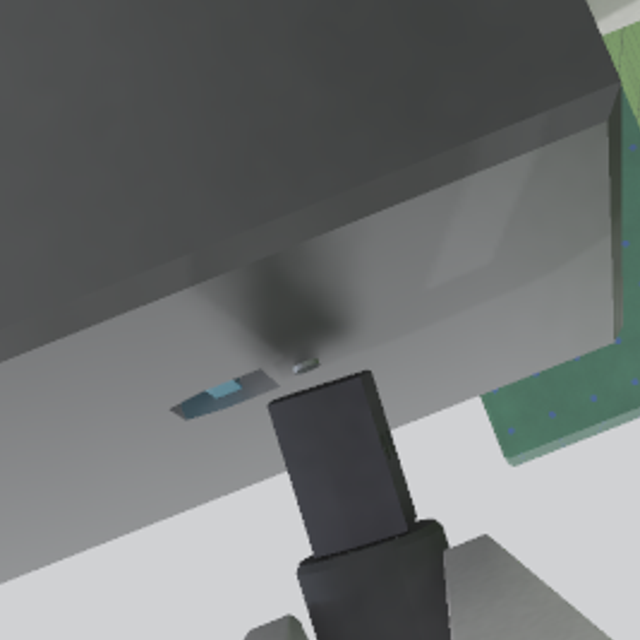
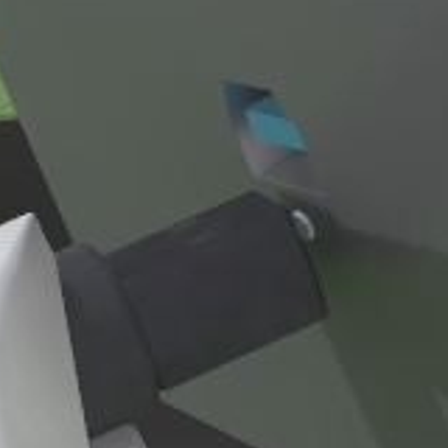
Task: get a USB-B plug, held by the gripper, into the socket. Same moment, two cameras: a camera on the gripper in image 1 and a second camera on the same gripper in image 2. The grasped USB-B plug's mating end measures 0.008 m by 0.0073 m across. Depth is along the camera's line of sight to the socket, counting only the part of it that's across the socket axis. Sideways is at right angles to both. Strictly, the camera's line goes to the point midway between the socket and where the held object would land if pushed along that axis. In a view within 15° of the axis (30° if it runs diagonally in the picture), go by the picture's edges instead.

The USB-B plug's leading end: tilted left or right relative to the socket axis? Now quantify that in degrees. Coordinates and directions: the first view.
Right, 2°
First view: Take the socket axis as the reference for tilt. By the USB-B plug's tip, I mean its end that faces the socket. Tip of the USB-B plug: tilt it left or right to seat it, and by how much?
Left by 2°
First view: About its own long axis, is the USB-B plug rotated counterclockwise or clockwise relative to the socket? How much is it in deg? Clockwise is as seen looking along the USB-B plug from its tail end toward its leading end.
Counterclockwise, 3°
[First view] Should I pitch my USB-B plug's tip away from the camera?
Yes.
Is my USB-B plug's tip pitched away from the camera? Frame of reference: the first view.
No.
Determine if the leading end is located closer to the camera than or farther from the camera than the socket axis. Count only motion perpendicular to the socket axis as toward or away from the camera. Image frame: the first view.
Closer
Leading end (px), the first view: (318, 385)
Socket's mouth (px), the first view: (224, 396)
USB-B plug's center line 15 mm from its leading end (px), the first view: (379, 580)
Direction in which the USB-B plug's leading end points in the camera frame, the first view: [-0.30, -0.95, 0.06]
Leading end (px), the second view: (289, 248)
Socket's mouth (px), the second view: (267, 136)
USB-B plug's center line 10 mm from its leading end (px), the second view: (151, 310)
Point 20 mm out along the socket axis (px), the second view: (17, 296)
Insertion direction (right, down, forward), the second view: [0.82, -0.45, 0.37]
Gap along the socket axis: 2.0 mm
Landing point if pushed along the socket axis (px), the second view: (313, 232)
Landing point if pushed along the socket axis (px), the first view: (309, 360)
